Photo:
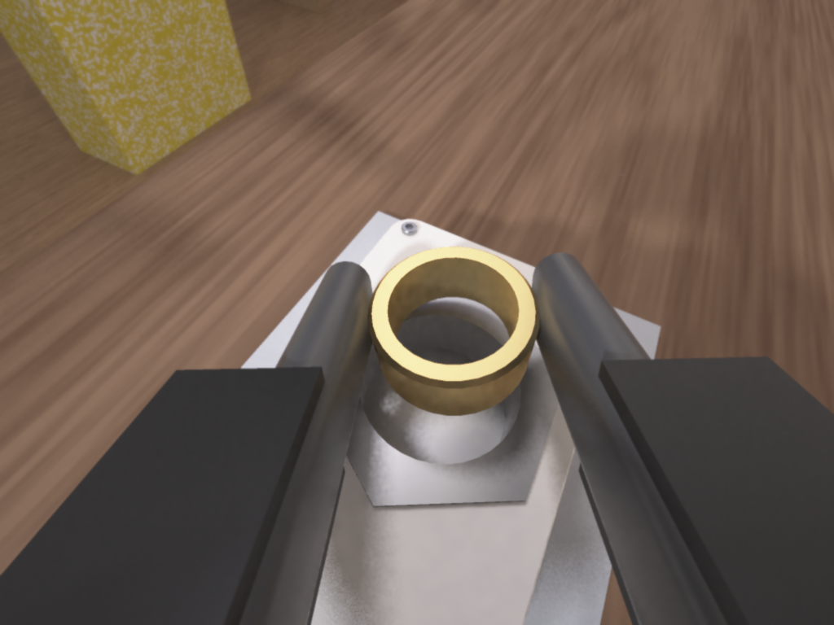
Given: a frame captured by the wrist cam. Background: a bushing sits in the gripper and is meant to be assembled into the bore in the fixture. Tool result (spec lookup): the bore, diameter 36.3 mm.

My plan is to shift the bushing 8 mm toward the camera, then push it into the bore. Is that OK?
No. Tilt the bushing's tail end 7 deg right and 3 deg away from the camera, pivoting on its bottom. Then make that move, and slide it straight in.
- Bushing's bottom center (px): (452, 343)
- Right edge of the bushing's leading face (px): (528, 357)
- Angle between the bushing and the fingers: 65 deg
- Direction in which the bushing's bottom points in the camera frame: [0.07, 0.56, 0.82]
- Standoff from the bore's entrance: 4 mm
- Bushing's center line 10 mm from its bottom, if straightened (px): (458, 318)
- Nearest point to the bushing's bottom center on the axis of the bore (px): (442, 373)
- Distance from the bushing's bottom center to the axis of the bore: 8 mm
